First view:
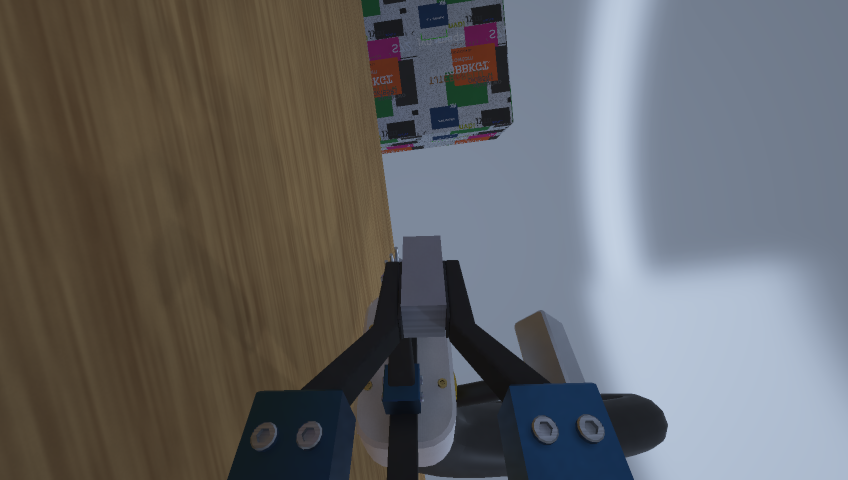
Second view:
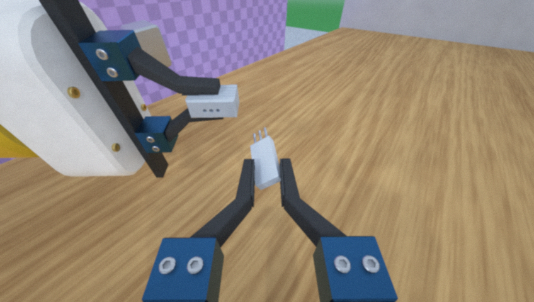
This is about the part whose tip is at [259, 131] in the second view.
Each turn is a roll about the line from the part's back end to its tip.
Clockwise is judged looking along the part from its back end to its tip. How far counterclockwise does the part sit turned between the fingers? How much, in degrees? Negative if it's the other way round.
29.5

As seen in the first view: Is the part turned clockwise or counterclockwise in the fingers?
Clockwise
